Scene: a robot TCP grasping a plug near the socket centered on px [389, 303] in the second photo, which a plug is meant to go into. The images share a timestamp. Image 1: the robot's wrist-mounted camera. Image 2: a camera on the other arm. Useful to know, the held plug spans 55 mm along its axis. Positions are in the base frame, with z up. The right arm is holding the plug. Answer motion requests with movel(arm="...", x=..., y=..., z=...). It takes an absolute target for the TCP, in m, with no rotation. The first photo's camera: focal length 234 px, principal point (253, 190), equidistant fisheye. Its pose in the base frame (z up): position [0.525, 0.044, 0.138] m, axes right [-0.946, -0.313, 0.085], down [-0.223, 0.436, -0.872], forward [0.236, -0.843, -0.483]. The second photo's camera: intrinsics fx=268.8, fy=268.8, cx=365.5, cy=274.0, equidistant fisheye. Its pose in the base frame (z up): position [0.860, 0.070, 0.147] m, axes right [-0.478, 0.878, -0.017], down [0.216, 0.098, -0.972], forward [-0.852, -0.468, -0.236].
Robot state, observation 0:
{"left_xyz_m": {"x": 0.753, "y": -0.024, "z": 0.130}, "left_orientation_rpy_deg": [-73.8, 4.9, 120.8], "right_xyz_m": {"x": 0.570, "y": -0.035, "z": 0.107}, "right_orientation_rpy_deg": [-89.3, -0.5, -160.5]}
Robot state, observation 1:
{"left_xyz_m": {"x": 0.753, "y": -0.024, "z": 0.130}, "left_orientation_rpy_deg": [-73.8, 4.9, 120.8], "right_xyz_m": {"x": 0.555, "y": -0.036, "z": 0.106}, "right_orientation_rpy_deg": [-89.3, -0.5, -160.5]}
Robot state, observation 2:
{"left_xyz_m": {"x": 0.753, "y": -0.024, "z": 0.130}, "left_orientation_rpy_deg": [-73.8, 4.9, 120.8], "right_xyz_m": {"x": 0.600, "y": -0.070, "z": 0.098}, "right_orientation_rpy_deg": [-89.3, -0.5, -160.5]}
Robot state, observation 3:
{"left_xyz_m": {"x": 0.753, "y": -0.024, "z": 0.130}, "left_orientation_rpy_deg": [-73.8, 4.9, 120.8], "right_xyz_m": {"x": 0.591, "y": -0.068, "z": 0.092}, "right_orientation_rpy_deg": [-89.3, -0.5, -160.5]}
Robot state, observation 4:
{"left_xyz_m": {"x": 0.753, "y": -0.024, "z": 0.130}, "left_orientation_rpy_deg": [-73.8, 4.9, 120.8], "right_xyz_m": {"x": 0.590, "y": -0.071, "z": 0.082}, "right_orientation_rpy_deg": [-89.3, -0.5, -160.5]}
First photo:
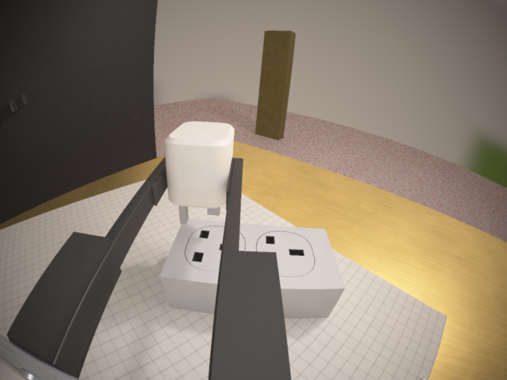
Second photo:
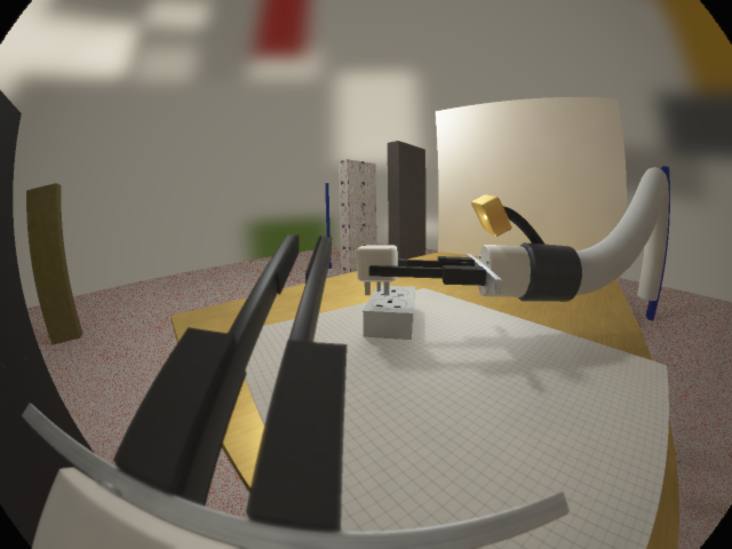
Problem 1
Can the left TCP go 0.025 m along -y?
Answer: movel(arm="left", x=0.753, y=-0.049, z=0.130)
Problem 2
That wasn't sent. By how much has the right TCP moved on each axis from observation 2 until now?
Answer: {"x": -0.010, "y": -0.001, "z": -0.016}
